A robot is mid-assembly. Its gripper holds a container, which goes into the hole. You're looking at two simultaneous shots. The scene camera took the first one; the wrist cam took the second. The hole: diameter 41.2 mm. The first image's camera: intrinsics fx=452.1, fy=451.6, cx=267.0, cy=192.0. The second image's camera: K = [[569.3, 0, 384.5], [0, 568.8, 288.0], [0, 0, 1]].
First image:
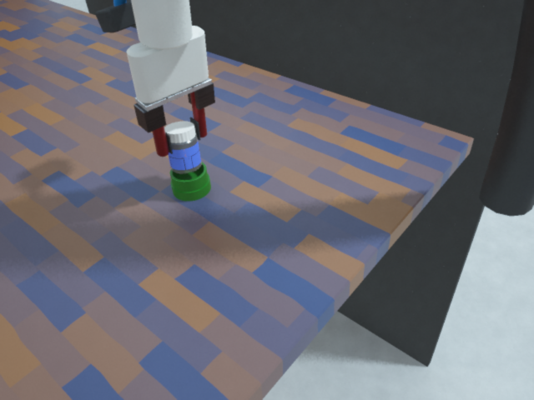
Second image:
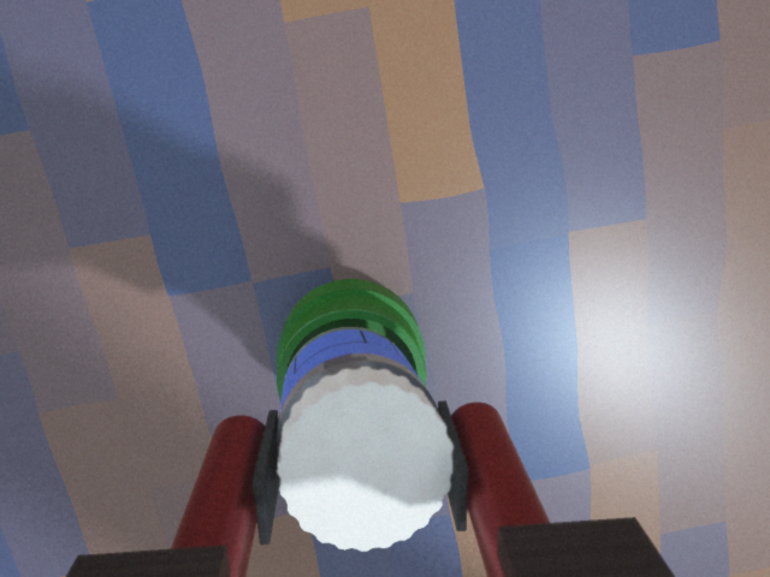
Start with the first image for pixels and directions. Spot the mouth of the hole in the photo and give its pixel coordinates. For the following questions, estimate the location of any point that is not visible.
(188, 170)
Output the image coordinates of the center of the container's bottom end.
(186, 166)
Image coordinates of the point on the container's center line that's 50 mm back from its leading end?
(179, 131)
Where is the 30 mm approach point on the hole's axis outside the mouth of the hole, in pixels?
(184, 151)
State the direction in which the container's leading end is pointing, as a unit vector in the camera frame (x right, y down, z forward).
[0.07, 0.84, 0.53]
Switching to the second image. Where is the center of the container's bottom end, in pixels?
(348, 388)
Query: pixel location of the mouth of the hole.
(352, 381)
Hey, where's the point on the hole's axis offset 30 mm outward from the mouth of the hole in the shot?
(353, 427)
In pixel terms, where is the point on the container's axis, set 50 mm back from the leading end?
(365, 458)
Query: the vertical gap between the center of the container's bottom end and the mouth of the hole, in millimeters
5.8 mm
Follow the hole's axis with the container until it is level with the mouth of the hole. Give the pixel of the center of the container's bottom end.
(348, 380)
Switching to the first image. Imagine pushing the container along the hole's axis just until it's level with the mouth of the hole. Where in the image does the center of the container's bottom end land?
(187, 170)
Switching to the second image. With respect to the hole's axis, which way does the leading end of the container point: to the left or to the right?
left
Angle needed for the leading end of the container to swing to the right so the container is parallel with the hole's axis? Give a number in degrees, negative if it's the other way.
4.1
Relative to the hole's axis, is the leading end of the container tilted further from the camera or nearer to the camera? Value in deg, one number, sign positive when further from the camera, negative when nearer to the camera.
6.9
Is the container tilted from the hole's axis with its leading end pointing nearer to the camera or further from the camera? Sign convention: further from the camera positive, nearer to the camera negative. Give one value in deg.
6.9
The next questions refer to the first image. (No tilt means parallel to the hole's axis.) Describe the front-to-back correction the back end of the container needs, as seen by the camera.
Leaning toward the camera
